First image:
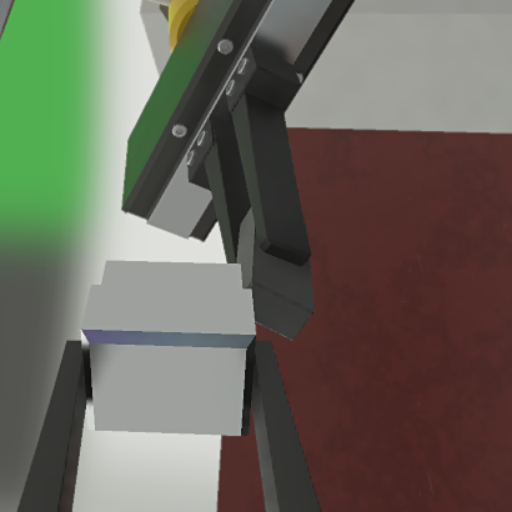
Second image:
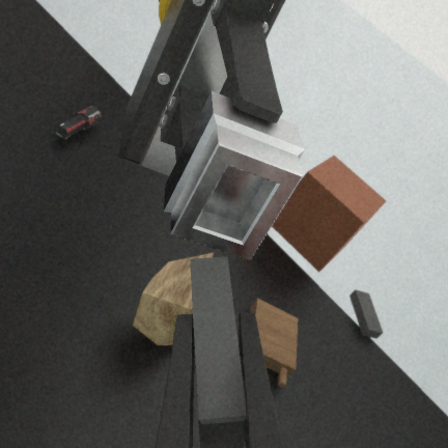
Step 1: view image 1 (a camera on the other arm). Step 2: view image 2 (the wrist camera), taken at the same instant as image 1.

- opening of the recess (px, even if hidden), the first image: (173, 302)
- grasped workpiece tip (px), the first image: (272, 312)
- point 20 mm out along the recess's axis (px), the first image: (176, 246)
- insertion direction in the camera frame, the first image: [-0.05, 0.44, -0.89]
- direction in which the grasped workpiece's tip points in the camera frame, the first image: [-0.14, 0.36, -0.92]
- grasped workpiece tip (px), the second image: (209, 276)
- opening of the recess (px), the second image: (235, 206)
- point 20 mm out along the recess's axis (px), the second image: (242, 266)
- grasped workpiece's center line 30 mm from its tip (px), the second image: (219, 393)
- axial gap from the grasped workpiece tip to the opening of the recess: 1.1 mm
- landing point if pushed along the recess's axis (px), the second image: (209, 273)
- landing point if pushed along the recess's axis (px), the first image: (273, 316)
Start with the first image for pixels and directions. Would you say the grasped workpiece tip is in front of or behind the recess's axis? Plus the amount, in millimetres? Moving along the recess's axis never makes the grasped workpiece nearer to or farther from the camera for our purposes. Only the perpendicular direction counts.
behind, 4.0 mm
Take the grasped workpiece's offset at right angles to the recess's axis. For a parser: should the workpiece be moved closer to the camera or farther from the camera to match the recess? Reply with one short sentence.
It should be moved closer to the camera.
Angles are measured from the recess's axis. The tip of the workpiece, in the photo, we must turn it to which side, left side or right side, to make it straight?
right
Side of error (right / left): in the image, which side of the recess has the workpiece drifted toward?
Right
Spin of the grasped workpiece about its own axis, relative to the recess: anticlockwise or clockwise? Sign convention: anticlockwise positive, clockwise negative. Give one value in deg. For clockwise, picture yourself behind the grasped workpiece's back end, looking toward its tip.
+26
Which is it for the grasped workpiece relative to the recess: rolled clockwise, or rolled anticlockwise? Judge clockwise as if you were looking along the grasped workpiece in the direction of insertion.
anticlockwise
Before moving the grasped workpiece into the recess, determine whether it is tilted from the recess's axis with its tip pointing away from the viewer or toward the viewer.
toward
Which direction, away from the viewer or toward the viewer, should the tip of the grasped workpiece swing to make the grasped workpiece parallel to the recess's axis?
away
